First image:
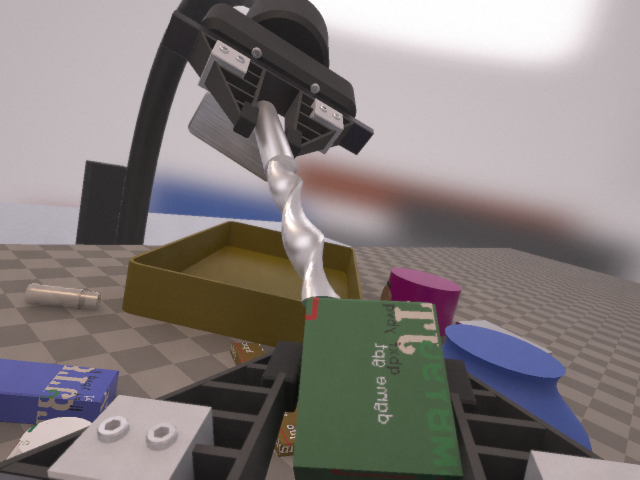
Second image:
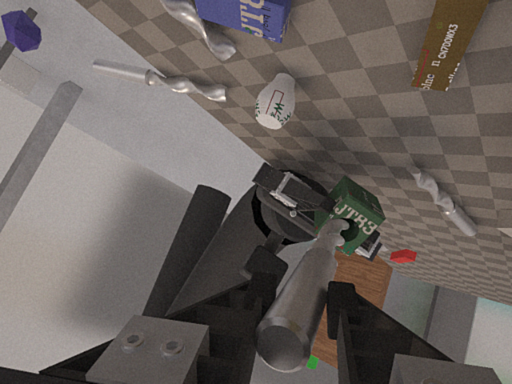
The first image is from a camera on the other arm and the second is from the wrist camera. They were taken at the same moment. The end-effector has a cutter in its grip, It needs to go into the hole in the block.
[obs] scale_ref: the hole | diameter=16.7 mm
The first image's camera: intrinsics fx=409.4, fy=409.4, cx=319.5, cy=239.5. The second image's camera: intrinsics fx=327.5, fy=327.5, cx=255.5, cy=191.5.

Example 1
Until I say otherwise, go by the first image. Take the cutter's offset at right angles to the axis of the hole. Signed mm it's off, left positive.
9.6 mm
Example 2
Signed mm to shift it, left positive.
-9.6 mm
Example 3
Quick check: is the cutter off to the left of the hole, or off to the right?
It's off to the left.
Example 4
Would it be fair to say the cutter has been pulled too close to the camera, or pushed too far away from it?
pushed
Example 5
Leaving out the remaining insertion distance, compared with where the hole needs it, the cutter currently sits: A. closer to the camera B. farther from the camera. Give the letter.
B
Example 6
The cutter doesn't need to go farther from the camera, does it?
No, it doesn't.
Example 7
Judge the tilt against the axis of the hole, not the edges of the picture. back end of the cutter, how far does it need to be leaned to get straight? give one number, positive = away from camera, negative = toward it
-7°
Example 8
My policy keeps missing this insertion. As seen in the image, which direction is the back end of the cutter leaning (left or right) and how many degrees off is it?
Left, 17 degrees
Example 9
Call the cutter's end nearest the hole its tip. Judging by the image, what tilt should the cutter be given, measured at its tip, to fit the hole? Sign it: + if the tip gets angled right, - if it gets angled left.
-17°
